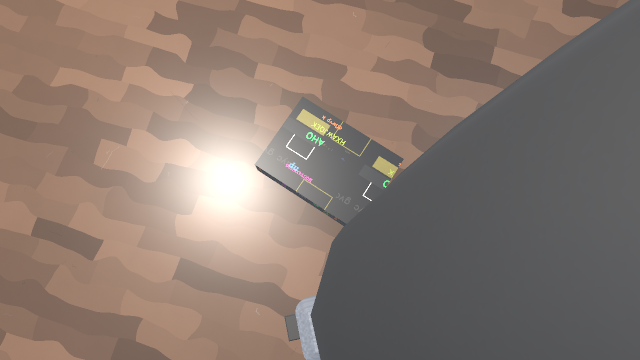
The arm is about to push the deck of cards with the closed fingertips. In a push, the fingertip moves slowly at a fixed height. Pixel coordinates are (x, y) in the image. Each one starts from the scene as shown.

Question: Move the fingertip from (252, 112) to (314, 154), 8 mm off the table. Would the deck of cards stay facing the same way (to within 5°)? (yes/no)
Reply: yes

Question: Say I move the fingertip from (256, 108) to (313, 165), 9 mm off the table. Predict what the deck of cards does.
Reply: It slides, and turns counterclockwise by about 5° (seen from above).

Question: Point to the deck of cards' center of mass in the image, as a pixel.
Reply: (329, 164)

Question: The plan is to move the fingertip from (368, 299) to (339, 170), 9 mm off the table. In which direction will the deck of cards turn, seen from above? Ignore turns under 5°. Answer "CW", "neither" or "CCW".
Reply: CCW

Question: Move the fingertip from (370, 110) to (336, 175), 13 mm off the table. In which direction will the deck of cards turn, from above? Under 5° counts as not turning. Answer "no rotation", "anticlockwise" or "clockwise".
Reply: clockwise

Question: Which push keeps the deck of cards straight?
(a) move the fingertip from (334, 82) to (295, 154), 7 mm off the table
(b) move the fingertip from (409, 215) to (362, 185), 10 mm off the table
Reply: (b)

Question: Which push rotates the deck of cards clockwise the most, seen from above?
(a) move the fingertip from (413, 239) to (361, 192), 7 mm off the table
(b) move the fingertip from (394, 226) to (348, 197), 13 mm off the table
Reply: (b)

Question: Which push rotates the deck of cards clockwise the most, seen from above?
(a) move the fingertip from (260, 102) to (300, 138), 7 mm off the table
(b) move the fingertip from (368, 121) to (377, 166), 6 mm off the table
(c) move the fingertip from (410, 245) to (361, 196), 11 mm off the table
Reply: (b)
